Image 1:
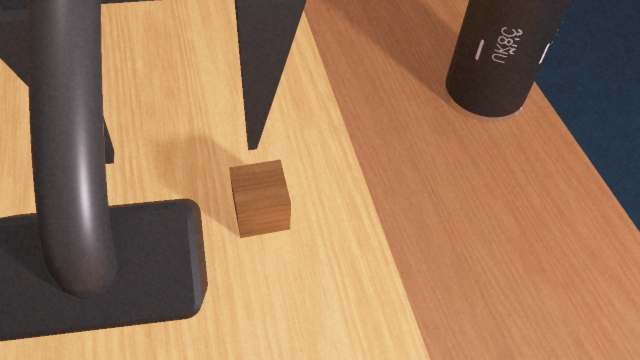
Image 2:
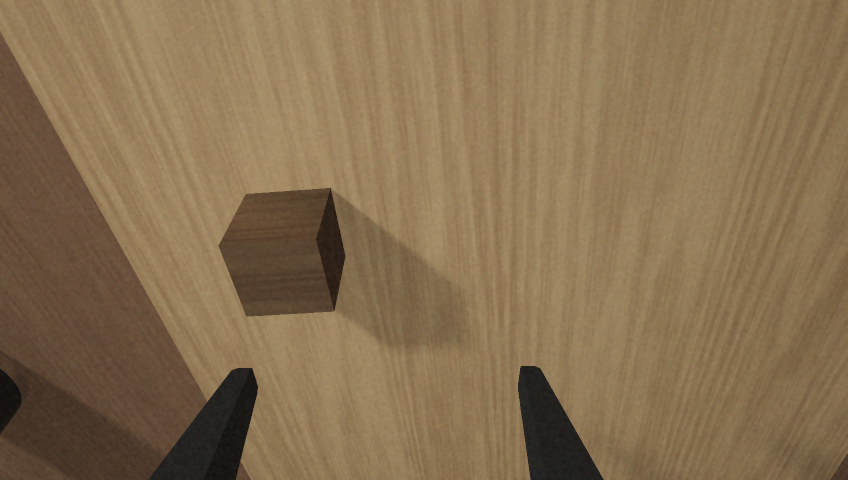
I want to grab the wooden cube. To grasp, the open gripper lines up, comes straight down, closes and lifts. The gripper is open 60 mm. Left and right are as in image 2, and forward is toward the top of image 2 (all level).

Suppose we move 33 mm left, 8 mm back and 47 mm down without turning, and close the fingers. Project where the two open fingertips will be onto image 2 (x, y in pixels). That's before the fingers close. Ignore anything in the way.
(193, 272) and (387, 270)

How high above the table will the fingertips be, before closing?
21 mm

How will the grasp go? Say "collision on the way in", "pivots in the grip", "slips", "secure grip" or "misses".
secure grip
